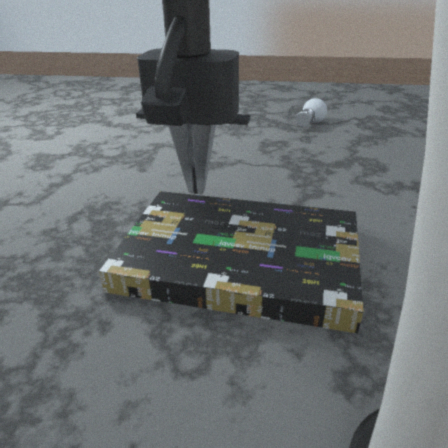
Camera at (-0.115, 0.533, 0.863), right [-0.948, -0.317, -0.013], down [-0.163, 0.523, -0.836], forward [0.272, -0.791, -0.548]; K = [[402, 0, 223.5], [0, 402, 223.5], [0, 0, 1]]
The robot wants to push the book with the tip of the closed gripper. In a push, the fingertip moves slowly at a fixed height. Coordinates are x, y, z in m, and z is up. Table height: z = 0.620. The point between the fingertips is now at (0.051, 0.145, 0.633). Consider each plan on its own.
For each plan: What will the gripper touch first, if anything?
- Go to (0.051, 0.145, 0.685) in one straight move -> Nothing
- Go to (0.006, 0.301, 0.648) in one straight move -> The book
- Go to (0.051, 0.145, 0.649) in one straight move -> Nothing
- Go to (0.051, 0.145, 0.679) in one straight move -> Nothing
